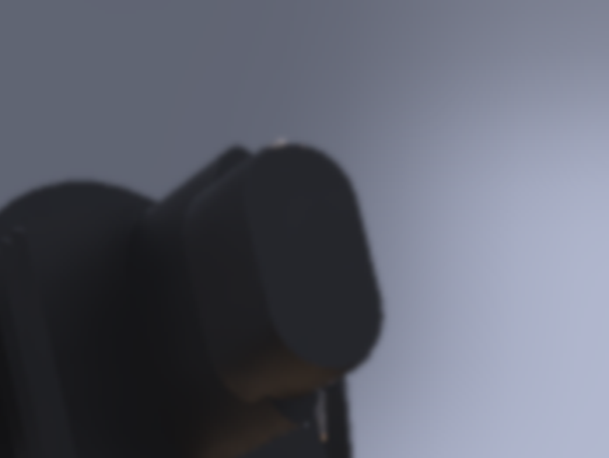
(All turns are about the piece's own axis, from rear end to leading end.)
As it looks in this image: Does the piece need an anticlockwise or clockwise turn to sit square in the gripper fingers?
Clockwise

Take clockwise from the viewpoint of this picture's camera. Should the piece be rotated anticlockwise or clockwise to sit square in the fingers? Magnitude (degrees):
Clockwise, 8 degrees

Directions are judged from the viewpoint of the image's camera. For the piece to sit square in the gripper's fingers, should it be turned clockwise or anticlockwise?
Clockwise

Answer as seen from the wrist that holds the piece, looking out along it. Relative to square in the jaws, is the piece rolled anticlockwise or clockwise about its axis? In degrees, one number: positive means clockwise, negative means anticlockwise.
+8
